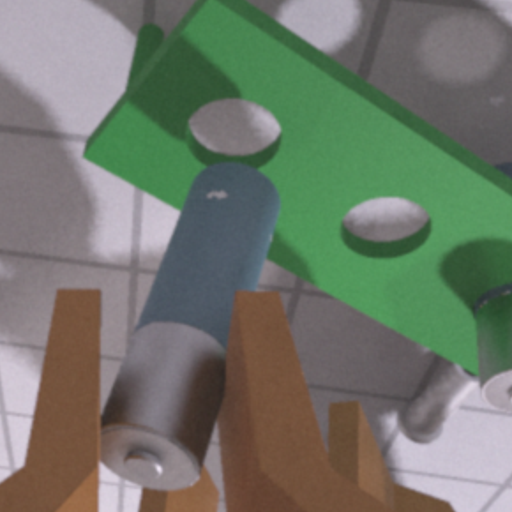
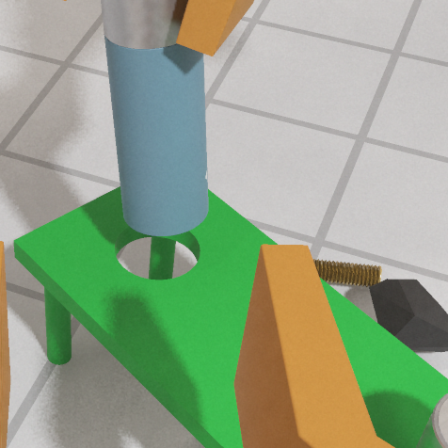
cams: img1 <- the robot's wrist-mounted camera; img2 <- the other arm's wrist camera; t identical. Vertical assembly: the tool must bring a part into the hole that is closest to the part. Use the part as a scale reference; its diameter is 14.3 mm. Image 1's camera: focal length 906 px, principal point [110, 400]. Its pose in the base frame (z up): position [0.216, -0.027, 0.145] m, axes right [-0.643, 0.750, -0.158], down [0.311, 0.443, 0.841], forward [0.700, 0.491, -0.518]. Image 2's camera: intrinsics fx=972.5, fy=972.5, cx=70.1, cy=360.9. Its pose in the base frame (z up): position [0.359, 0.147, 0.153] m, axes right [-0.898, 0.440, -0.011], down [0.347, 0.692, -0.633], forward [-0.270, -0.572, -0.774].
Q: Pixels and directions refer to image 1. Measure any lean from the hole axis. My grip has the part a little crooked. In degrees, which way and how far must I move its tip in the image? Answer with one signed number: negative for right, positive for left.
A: 8°
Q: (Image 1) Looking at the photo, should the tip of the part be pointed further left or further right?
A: It should be pointed further left.
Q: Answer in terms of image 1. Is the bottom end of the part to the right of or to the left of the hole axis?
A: Right
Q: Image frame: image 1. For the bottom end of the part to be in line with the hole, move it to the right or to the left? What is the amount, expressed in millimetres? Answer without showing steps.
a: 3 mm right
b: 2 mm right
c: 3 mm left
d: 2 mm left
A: d
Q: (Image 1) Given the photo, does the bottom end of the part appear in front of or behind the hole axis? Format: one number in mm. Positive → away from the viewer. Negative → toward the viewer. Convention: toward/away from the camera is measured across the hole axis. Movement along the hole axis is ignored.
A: 2
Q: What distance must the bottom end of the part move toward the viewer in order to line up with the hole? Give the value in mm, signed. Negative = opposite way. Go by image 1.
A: 2
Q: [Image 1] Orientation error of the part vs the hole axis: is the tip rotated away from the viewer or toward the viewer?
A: Away
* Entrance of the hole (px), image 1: [232, 137]
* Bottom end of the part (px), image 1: [235, 198]
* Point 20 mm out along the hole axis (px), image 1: [221, 230]
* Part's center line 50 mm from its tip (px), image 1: [144, 460]
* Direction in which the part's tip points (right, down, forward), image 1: [0.30, -0.78, 0.55]
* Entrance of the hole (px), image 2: [157, 249]
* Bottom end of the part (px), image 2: [165, 212]
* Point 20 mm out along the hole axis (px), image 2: [164, 160]
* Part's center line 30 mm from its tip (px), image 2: [154, 45]
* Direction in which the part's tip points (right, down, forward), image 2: [0.12, 0.71, 0.69]
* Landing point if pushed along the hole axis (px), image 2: [161, 259]
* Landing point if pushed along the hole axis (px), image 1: [241, 148]
